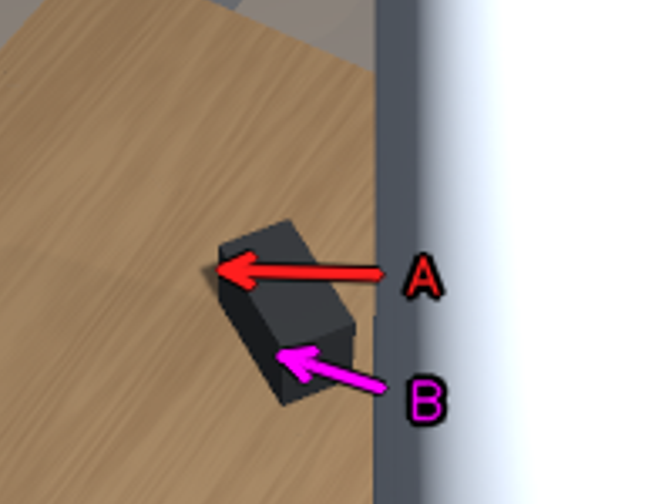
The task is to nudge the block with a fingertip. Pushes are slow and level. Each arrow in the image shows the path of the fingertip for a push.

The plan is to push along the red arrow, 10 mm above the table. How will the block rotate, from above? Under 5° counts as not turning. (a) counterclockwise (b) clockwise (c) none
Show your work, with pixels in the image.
The push goes from (377, 274) to (223, 270).
In the image, it goes mostly left.
The center of mass is at (285, 312). Projected to the push's height, it's at (285, 319).
The push's line passes above the center of mass.
Pushing left, above the center of mass, turns it counterclockwise.
Answer: a
